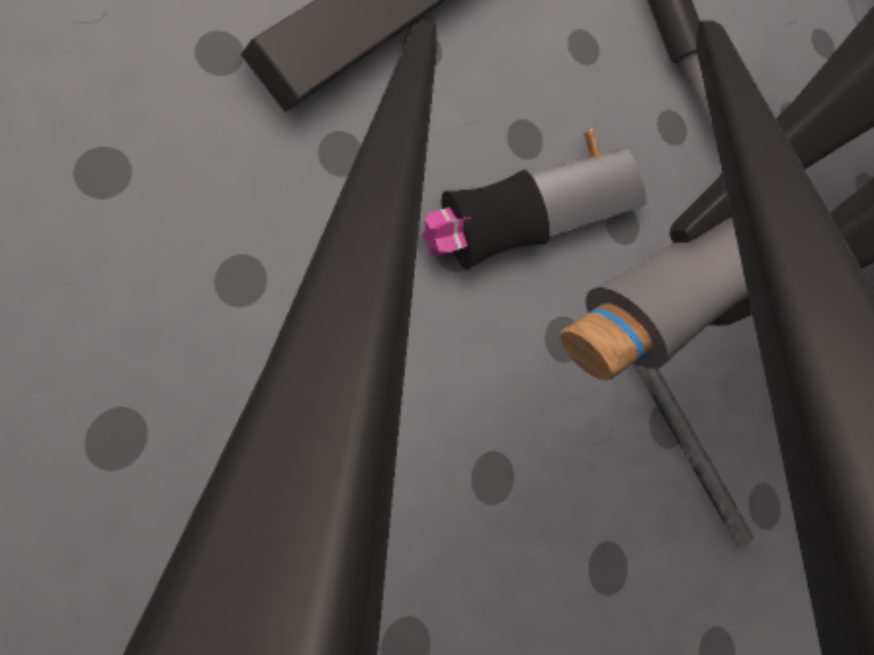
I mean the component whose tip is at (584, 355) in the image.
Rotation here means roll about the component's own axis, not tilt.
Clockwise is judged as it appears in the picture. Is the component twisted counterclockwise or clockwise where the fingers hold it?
clockwise
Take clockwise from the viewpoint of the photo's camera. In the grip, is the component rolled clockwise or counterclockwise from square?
clockwise
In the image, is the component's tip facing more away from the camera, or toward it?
toward
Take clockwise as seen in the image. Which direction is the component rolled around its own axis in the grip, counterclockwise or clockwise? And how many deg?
clockwise, 31 degrees
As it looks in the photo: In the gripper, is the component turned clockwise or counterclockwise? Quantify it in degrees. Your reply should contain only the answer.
clockwise, 31 degrees
